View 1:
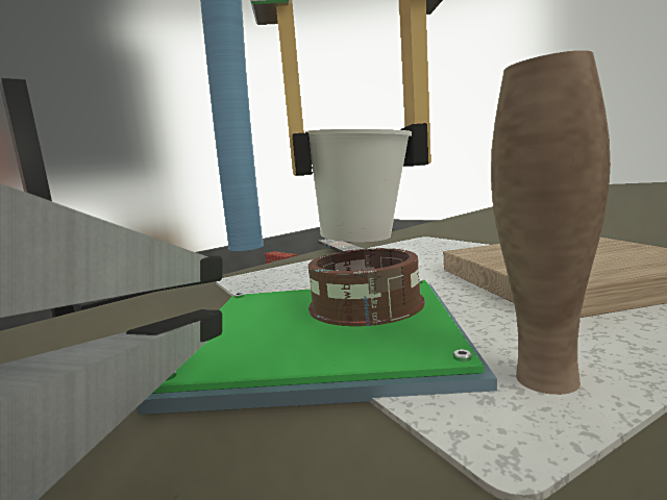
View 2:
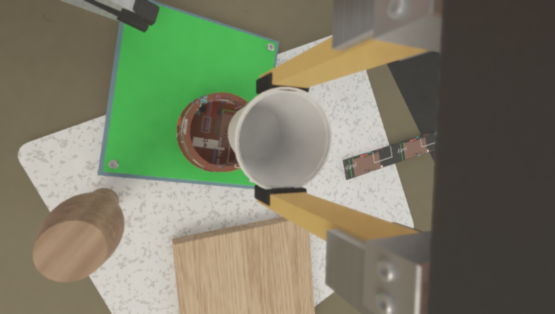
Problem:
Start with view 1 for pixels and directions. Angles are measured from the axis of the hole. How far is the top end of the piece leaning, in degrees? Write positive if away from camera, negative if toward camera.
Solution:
-2°

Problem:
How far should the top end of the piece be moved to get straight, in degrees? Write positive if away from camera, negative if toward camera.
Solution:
+2°

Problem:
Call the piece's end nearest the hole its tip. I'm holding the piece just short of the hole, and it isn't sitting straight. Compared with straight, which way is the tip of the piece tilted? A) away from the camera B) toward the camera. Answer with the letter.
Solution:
A

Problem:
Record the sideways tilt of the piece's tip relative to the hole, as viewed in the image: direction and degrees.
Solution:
Left, 6°

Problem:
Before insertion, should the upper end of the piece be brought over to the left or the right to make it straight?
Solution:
left

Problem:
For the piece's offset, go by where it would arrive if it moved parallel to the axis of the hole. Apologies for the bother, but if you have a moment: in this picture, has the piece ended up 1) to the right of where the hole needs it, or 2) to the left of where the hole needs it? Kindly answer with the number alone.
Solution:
2

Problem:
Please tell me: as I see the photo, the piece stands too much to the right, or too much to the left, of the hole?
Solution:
Too much to the left

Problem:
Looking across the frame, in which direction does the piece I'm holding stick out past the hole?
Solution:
To the left.

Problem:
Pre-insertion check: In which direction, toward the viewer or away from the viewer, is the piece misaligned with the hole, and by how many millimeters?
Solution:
Away from the viewer, 18 mm
